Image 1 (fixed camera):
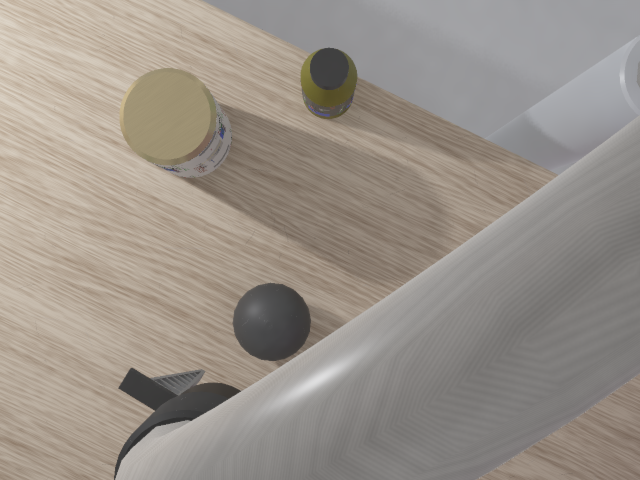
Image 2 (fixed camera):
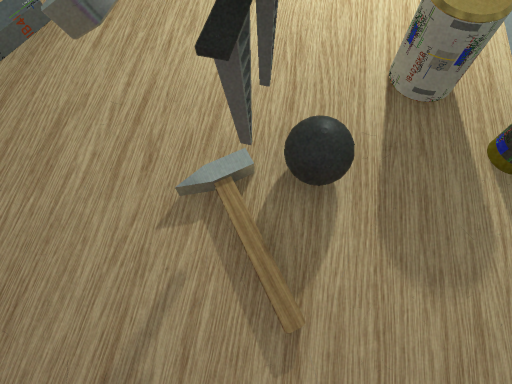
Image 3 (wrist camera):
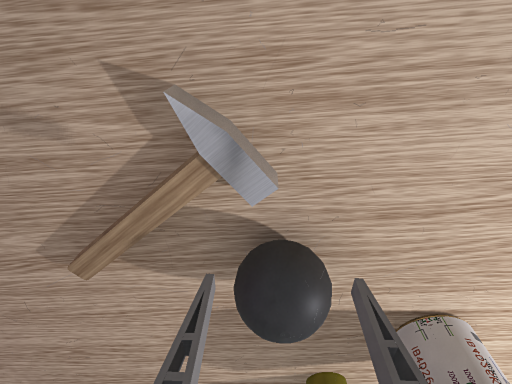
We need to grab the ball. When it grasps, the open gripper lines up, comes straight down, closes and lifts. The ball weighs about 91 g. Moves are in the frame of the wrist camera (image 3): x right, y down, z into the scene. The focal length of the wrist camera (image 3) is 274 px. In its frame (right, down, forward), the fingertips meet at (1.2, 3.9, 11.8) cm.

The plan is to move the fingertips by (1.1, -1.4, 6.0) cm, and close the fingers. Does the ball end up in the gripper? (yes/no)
no

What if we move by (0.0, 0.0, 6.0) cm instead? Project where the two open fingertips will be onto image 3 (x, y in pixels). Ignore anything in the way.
(228, 251) and (319, 253)

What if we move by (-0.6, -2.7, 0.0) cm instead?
(202, 218) and (339, 221)

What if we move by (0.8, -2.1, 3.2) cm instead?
(237, 224) and (346, 227)

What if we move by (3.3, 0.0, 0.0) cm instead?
(291, 281) and (430, 285)

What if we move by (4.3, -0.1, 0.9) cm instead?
(310, 273) and (439, 277)

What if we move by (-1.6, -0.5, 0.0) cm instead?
(177, 268) and (314, 272)

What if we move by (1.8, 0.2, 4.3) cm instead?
(257, 260) and (358, 263)

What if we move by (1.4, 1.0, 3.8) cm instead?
(248, 276) and (353, 279)
